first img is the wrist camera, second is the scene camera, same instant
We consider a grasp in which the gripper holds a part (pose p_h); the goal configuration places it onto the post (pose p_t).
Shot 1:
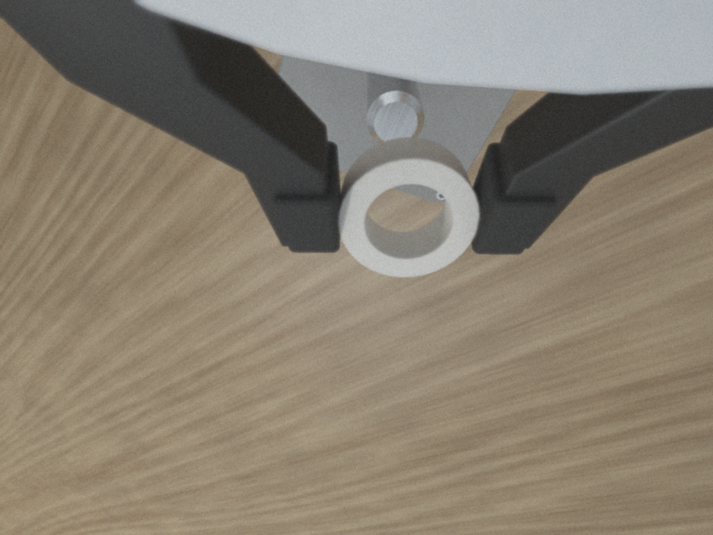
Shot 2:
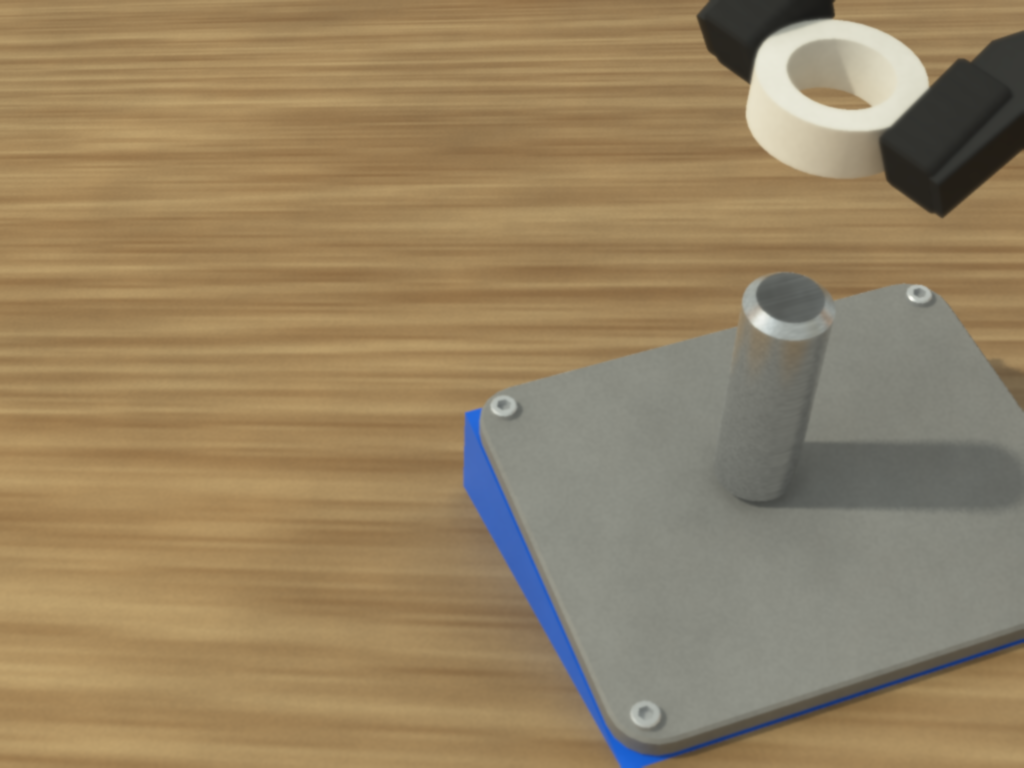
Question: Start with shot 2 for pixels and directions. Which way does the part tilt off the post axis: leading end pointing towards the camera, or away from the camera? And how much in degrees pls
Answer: towards, 1.4°
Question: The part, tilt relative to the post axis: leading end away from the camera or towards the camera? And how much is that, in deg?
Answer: towards, 1.4°
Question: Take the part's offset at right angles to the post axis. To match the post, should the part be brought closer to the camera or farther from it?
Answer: Closer
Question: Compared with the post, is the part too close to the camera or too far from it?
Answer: Too far
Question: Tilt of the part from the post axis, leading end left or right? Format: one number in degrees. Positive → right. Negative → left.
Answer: -1.5
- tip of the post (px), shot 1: (395, 123)
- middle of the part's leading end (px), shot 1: (404, 197)
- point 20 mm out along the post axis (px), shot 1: (400, 159)
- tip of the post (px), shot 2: (790, 297)
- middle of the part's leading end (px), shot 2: (829, 122)
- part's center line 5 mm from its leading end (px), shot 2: (836, 96)
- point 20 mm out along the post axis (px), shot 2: (808, 210)
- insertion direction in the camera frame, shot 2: [-0.02, 0.64, 0.77]
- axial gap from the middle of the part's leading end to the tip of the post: 38 mm
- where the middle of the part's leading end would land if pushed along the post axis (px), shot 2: (793, 294)
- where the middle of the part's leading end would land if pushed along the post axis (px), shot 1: (395, 120)
